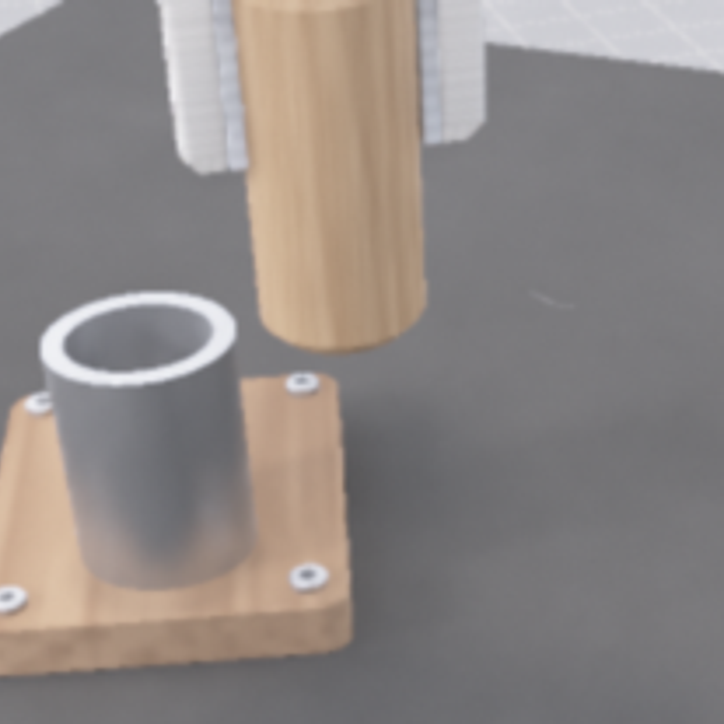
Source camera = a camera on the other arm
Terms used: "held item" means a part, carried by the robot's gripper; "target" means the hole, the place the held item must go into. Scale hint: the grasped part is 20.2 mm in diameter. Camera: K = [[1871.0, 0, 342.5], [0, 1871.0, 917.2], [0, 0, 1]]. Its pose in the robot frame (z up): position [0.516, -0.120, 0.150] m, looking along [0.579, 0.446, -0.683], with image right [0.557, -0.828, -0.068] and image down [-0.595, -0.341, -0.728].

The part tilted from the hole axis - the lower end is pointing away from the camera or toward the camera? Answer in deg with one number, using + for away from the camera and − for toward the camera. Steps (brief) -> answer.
If it were straight, the part would be seen about 65° from end-on
It's seen about 61° from end-on
Its top leans 65 - 61 = 4° toward the camera, so its lower end points away from the camera
Answer: 4
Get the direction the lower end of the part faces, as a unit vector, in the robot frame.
[0.04, 0.04, -1.00]
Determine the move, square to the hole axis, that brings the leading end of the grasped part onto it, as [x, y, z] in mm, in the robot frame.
[-3.8, 30.9, 0.0]
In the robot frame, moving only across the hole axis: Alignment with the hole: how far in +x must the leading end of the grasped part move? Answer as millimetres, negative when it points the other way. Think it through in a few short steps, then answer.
Move right ≈ -26.3 mm, along [0.63, -0.77, 0.00]
Move away from the camera ≈ 16.6 mm, along [0.77, 0.63, 0.00]
x: -26.3 × 0.63 + 16.6 × 0.77 = -3.8 mm
Answer: -3.8
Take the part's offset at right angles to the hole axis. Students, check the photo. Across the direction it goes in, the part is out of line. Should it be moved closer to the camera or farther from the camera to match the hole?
Farther
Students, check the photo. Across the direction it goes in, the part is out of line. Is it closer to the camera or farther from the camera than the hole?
Closer
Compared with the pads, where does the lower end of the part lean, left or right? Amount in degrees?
0°
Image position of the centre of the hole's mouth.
(137, 337)
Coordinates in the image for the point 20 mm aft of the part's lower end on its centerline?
(332, 161)
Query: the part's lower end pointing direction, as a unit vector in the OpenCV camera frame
[0.06, 0.69, 0.72]
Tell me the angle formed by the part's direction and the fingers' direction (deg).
3
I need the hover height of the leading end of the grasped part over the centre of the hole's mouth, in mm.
7.1
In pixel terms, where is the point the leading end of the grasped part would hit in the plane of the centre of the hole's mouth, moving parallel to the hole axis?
(347, 374)
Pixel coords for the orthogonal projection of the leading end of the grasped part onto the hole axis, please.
(130, 285)
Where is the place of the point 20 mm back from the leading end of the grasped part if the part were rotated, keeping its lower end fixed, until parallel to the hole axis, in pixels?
(331, 157)
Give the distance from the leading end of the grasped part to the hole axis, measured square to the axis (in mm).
31.1
